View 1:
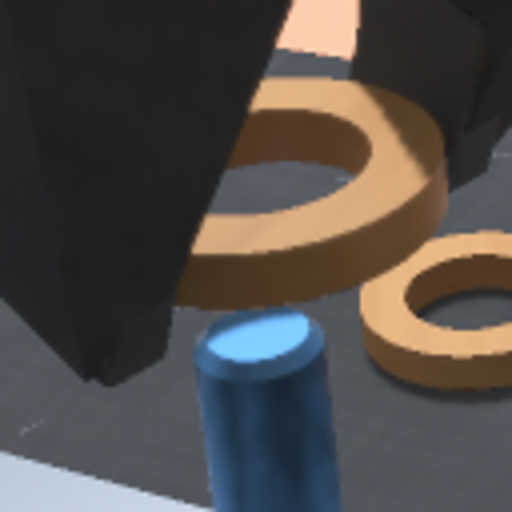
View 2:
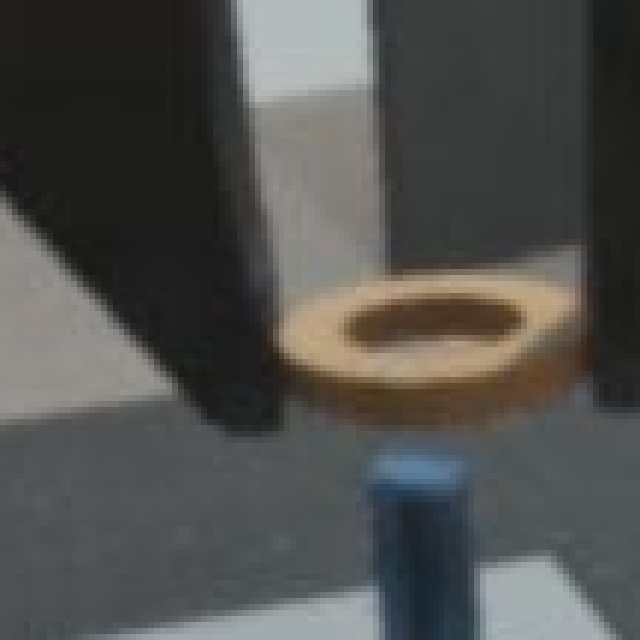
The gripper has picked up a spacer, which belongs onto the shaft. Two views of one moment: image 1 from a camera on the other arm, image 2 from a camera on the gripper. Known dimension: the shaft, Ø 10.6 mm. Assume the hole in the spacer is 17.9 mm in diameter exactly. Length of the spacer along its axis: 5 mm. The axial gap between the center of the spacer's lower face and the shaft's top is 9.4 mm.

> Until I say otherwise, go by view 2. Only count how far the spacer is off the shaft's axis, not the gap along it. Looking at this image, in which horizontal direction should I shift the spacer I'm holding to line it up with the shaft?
To the left.
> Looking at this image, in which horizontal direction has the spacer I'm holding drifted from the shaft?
To the right.
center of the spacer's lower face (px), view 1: (265, 215)
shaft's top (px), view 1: (257, 331)
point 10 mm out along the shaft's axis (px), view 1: (243, 220)
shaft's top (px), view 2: (418, 463)
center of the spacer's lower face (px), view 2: (435, 371)
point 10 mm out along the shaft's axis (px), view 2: (411, 367)
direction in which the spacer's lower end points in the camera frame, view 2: [0.09, 0.94, 0.32]
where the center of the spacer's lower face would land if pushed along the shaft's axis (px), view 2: (441, 461)
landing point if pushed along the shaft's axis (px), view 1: (277, 319)
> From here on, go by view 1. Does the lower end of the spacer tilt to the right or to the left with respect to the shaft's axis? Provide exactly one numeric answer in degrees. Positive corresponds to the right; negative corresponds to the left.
0
